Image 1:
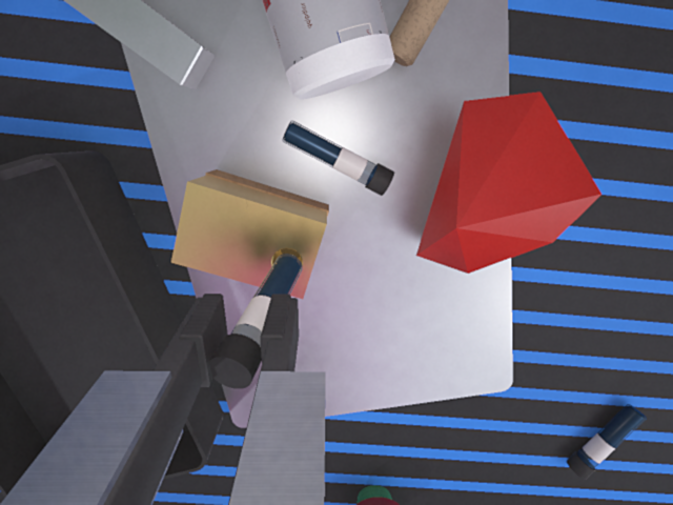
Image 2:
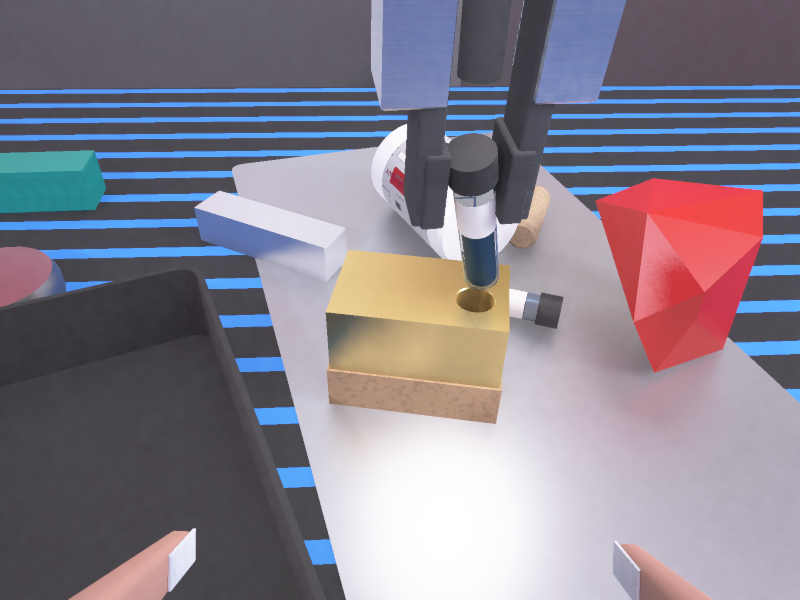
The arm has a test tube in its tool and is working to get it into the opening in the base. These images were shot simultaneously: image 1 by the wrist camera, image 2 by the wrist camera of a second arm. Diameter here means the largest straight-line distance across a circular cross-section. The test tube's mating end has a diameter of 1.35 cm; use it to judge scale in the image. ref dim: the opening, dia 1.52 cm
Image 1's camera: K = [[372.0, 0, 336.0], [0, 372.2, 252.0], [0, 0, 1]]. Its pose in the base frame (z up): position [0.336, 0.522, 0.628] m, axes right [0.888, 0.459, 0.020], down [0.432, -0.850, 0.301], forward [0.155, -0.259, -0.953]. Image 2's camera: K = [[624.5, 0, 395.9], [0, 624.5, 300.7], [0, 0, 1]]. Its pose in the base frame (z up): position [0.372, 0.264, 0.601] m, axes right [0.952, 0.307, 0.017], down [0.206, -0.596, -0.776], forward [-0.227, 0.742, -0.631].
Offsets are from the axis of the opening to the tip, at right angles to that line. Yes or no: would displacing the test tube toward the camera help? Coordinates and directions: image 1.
No
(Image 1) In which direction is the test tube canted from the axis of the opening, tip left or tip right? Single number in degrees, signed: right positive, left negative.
+7.5
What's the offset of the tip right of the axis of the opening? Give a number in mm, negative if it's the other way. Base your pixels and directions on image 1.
+1.4
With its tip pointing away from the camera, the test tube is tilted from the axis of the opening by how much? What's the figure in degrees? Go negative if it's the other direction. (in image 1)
-19.4
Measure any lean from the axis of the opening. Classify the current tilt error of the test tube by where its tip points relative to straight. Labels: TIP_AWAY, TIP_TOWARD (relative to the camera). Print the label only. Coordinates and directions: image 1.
TIP_TOWARD
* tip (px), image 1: (289, 264)
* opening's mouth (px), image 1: (287, 262)
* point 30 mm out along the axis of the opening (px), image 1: (279, 285)
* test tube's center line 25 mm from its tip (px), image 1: (271, 296)
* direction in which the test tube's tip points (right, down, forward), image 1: [0.21, -0.54, 0.81]
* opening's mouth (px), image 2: (475, 299)
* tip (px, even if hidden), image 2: (481, 276)
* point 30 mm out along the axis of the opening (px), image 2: (483, 235)
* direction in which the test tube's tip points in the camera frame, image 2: [0.17, 0.54, 0.83]
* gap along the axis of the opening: 9.0 mm
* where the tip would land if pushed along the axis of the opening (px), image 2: (479, 295)
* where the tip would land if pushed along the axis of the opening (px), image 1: (291, 258)
